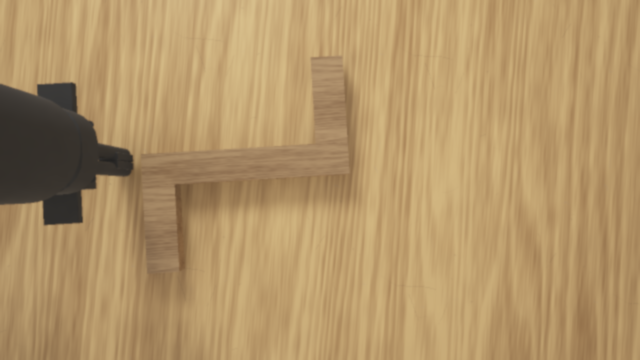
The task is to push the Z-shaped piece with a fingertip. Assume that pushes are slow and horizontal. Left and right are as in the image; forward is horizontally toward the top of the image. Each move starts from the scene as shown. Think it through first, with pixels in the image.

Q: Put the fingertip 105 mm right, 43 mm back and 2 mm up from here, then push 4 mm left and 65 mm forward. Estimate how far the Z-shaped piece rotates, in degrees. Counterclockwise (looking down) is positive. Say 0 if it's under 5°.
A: Center of mass: (246, 164)
Path: (248, 214) to (244, 136)
Looking along the push, its line passes 1 mm left of the center of mass.
That leaves almost no lever to turn it.
Answer: 0

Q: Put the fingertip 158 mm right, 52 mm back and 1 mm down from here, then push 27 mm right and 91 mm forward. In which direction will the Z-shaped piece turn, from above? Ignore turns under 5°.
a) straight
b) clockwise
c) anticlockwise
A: Center of mass: (246, 164)
Path: (312, 224) to (345, 116)
Looking along the push, its line passes 67 mm right of the center of mass.
Pushing on the right turns it counterclockwise.
Answer: c

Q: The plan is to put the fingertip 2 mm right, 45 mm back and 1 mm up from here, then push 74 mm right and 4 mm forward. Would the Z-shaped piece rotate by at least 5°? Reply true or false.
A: Center of mass: (246, 164)
Path: (126, 216) to (214, 210)
Looking along the push, its line passes 37 mm right of the center of mass.
Pushing on the right turns it counterclockwise.
Answer: true

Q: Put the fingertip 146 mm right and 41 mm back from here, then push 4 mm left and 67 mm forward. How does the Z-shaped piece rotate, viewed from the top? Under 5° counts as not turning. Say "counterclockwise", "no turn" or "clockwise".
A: Center of mass: (246, 164)
Path: (297, 211) to (293, 132)
Looking along the push, its line passes 40 mm right of the center of mass.
Pushing on the right turns it counterclockwise.
Answer: counterclockwise

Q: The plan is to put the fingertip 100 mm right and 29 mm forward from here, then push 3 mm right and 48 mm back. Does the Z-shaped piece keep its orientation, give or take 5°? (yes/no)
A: Center of mass: (246, 164)
Path: (243, 127) to (246, 184)
Looking along the push, its line passes 1 mm right of the center of mass.
That leaves almost no lever to turn it.
Answer: yes
